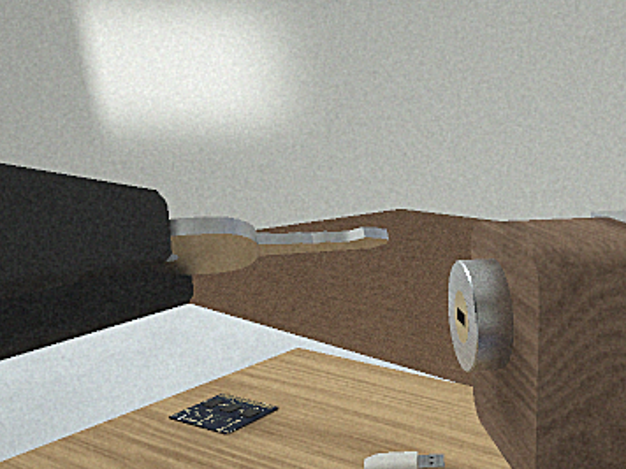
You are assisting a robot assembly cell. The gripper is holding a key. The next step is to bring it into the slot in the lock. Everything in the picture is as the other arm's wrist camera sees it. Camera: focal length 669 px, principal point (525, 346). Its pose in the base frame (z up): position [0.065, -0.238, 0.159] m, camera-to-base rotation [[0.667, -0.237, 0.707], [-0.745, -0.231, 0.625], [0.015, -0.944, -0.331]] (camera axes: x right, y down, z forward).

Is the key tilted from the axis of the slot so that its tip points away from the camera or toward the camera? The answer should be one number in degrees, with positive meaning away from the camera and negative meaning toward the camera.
6
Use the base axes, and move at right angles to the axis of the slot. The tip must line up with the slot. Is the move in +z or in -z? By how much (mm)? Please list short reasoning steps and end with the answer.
Move down in the image ≈ 19.5 mm, along [-0.11, -0.21, -0.97]
Move away from the camera ≈ 2.5 mm, along [0.46, 0.86, -0.24]
z: 19.5 × -0.97 + 2.5 × -0.24 = -19.5 mm
=> 19.5 mm -z
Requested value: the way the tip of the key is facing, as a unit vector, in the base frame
[0.93, -0.37, -0.01]
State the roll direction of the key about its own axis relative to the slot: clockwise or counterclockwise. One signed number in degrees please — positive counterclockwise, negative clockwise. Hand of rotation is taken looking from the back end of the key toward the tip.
33
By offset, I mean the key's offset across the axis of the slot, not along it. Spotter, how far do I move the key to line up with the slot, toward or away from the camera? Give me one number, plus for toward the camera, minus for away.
-2.5 mm
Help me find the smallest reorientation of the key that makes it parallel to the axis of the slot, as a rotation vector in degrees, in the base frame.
[0, 0, -6]
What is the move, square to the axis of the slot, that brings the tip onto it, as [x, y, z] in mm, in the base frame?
[-1.0, -1.9, -19.5]
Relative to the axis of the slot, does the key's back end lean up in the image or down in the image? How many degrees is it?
1 deg down
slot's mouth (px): (461, 317)
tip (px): (386, 236)
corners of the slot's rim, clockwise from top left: (457, 306), (465, 314), (465, 327), (457, 319)
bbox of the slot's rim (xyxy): [457, 306, 465, 327]
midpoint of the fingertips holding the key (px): (180, 251)
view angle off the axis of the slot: 76 deg
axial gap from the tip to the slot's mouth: 16.1 mm
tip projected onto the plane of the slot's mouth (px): (457, 233)
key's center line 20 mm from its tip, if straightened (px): (291, 240)
